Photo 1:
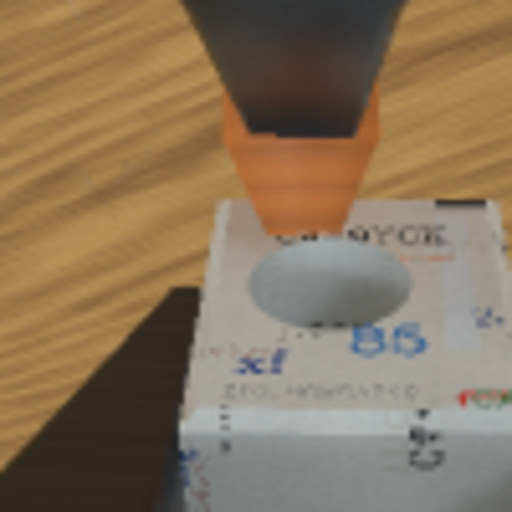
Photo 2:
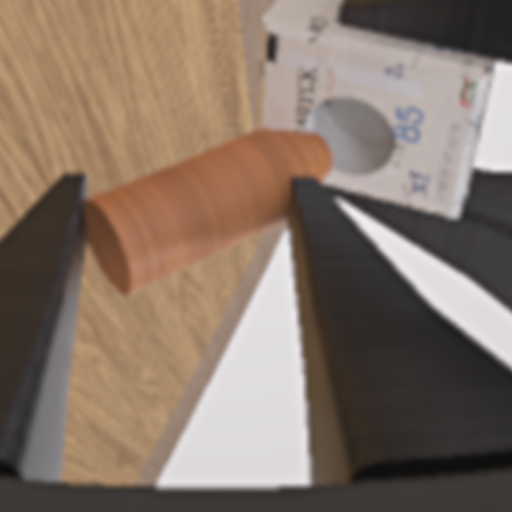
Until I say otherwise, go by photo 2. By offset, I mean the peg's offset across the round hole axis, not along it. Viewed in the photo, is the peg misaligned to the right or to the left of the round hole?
Left

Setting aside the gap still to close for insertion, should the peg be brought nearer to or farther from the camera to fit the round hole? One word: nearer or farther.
nearer

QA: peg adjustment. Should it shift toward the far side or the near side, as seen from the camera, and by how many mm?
Near side, 4.3 mm

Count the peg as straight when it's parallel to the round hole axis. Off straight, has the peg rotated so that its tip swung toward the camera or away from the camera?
Toward the camera

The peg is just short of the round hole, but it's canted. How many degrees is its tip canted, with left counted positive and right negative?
-30°

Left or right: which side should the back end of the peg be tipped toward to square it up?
Right

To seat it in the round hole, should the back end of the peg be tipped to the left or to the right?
right
